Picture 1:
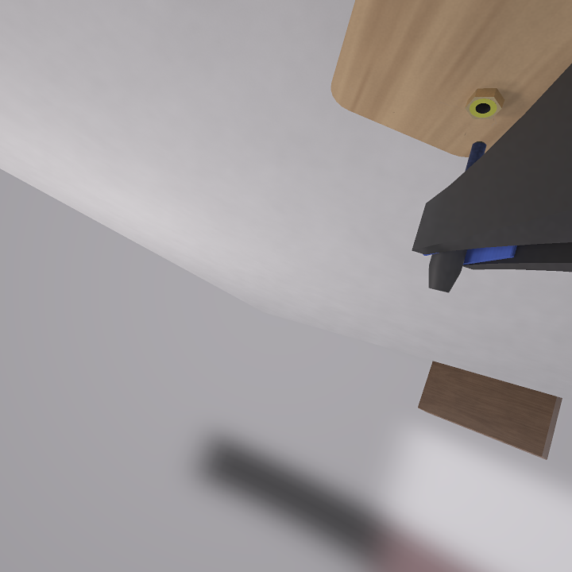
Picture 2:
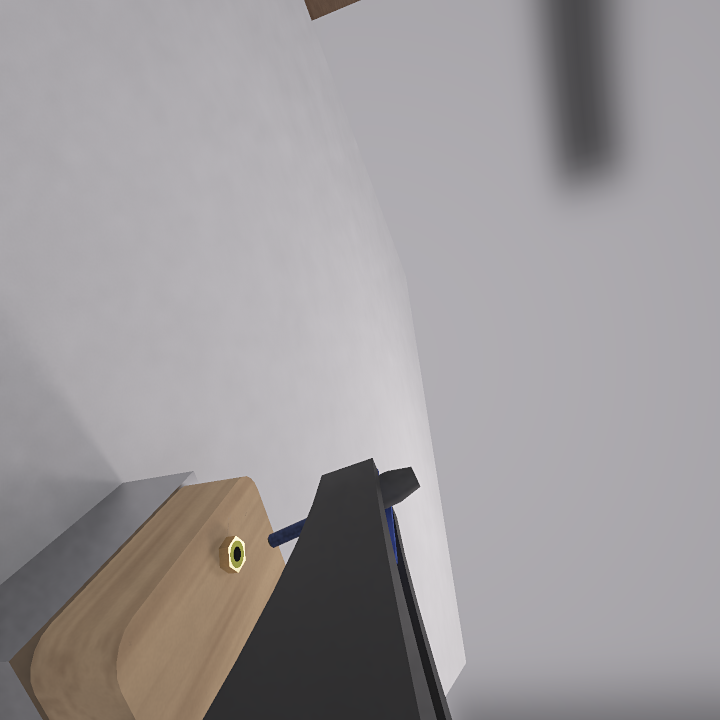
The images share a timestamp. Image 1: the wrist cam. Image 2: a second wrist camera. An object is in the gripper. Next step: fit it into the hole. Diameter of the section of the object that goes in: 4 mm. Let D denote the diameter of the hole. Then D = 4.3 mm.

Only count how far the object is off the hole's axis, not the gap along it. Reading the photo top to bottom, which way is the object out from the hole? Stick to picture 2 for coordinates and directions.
Toward the top
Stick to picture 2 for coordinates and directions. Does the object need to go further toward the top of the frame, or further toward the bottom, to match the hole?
Further toward the bottom
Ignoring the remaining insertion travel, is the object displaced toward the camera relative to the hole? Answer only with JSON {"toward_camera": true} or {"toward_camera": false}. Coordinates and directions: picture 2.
{"toward_camera": true}
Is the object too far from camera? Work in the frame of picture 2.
No
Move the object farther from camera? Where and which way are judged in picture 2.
Yes
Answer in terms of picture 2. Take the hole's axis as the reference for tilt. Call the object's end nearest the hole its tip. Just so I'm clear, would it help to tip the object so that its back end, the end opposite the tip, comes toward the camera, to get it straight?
Yes
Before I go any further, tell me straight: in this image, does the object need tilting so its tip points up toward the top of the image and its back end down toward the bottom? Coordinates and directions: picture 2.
Yes
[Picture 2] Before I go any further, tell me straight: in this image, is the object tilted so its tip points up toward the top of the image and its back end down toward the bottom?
No
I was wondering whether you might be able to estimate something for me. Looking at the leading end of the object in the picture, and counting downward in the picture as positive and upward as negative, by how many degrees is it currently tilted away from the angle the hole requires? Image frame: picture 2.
+16°
